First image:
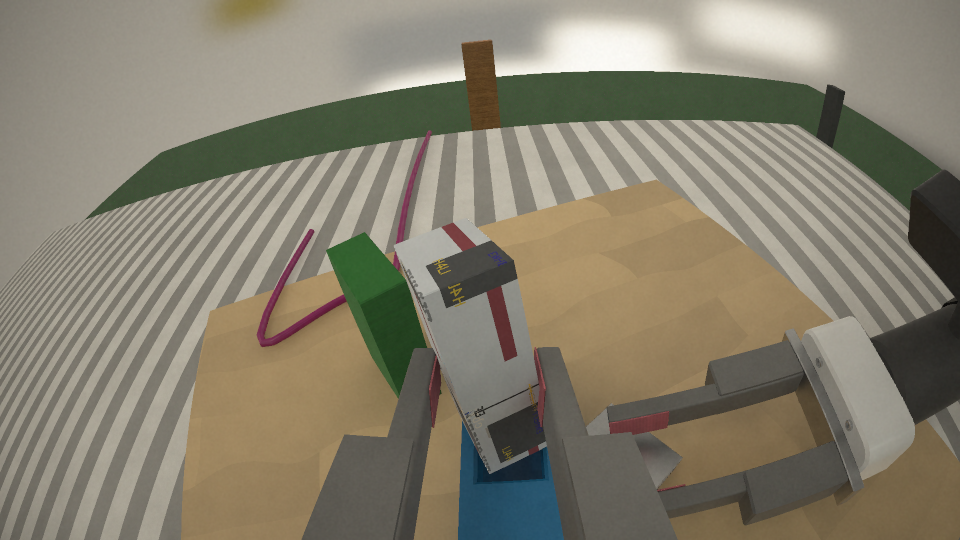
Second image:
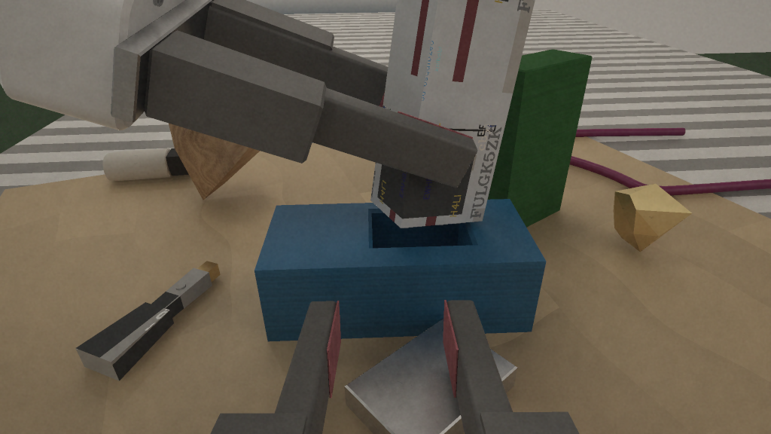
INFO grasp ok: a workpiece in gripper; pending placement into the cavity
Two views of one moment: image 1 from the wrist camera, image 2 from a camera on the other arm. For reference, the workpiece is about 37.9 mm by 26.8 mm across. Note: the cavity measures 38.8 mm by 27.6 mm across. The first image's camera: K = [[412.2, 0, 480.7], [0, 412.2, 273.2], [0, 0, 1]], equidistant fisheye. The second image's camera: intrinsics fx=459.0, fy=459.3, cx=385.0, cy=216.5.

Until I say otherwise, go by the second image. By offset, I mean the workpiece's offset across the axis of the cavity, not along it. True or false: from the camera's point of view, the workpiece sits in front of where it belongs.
False

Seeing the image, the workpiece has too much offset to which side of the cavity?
The right

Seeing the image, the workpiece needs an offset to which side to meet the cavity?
The left

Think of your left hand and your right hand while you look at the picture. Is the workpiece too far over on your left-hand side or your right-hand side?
It's too far over on the right-hand side.

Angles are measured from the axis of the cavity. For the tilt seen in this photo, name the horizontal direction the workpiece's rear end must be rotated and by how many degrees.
Left, 8°

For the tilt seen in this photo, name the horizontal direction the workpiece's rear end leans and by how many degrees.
Right, 8°

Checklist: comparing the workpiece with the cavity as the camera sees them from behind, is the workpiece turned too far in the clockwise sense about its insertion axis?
No

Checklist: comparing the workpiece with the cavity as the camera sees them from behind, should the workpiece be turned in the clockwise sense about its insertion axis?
Yes

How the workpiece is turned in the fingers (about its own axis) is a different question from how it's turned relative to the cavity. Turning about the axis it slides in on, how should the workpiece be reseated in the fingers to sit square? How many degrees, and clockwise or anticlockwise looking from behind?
22 degrees clockwise

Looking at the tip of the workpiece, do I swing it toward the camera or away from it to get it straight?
Away

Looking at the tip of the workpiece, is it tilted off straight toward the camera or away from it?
Toward

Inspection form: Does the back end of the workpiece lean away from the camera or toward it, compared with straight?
The back end leans 8° away from the camera.
